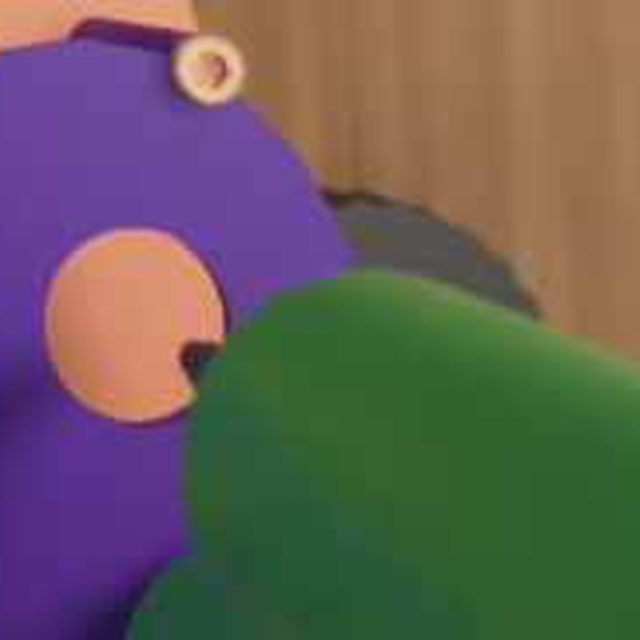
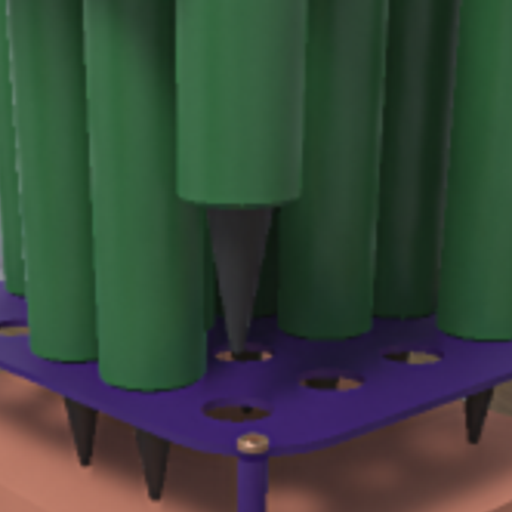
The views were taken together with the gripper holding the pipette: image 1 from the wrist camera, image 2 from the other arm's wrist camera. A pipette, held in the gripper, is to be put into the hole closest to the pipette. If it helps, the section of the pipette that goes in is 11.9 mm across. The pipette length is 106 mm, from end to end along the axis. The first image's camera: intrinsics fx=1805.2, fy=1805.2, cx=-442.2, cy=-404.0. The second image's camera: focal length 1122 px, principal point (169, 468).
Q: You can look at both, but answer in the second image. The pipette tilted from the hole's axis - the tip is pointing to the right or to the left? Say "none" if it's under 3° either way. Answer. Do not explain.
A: none

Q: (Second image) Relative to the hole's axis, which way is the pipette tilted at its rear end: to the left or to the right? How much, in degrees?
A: 0°

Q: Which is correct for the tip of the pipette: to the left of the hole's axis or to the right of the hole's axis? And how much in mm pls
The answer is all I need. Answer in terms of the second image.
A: 0.0 mm

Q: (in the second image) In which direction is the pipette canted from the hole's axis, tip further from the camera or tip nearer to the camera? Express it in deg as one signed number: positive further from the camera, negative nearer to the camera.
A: 0

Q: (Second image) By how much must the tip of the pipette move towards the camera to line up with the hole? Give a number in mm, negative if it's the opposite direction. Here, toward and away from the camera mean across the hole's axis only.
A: -0.4

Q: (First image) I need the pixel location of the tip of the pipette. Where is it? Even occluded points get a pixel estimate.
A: (196, 358)

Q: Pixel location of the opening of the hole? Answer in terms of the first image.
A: (138, 327)

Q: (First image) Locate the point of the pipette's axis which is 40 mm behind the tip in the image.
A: (514, 572)

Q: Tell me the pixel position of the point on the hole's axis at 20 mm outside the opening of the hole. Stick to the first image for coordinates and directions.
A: (244, 398)

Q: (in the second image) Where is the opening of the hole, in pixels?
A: (237, 408)

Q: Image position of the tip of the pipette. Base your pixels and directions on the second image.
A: (237, 350)

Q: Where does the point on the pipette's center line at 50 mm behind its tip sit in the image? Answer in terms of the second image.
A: (240, 50)

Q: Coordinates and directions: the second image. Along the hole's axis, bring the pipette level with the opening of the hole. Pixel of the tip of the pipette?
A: (237, 409)

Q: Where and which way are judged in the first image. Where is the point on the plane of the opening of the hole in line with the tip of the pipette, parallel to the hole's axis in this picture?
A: (141, 322)
